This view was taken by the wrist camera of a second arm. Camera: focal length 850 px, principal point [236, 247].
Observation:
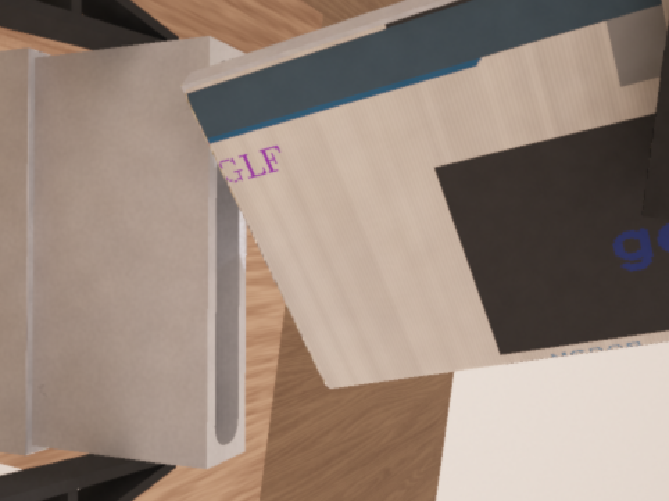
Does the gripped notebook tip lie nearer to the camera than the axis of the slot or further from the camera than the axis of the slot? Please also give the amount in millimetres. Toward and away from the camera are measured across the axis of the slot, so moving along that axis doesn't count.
Further, 2.3 mm
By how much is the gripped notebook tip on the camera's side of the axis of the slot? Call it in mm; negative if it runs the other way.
-2.3
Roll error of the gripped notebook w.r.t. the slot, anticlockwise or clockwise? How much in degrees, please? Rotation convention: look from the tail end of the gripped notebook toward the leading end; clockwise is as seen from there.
Anticlockwise, 36 degrees
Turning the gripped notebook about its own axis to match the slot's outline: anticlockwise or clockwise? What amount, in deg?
Clockwise, 36 degrees
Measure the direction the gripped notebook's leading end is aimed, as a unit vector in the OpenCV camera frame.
[-0.88, 0.20, 0.43]
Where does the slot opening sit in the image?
[227, 252]
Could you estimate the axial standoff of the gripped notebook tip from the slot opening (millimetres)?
6.0 mm
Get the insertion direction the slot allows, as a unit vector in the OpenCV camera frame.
[-0.89, 0.00, 0.45]
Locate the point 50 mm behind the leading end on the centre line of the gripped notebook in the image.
[583, 174]
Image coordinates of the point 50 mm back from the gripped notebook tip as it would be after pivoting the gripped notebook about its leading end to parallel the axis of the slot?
[591, 246]
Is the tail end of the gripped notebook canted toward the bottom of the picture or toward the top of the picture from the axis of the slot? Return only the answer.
Up
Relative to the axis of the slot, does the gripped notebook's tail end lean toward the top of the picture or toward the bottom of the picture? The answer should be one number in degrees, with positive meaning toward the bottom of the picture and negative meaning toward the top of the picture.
-12
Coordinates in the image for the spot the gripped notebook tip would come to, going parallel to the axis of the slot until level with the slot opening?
[234, 245]
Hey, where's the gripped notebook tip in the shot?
[266, 245]
